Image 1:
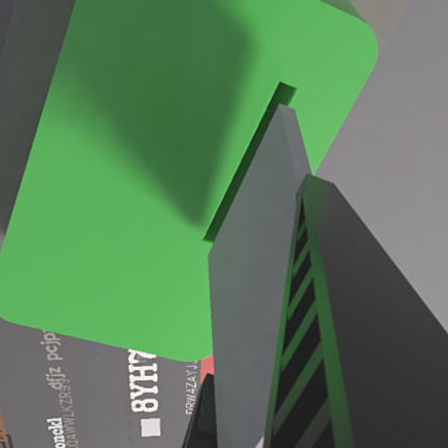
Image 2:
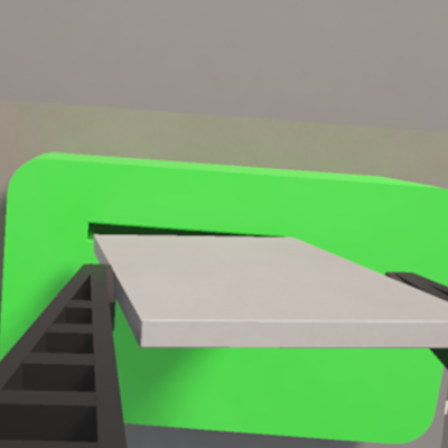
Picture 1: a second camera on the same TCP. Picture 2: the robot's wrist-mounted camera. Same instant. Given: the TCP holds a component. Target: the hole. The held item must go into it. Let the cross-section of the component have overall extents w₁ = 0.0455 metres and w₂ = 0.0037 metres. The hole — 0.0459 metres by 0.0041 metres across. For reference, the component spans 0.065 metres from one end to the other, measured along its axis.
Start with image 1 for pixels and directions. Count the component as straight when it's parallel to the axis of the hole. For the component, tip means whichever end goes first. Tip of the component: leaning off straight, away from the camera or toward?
Toward
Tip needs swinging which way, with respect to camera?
Away from the camera.
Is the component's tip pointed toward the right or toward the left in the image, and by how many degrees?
Toward the right, 2°
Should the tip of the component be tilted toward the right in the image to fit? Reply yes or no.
no
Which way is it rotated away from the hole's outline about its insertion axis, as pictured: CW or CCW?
CCW
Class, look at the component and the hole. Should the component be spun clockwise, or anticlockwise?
clockwise
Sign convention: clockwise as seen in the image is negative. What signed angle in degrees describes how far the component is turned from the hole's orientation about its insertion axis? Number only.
3
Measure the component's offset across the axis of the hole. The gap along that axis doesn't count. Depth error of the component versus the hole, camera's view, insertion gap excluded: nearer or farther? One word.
farther
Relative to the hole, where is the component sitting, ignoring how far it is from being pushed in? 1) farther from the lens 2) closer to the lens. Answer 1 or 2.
1
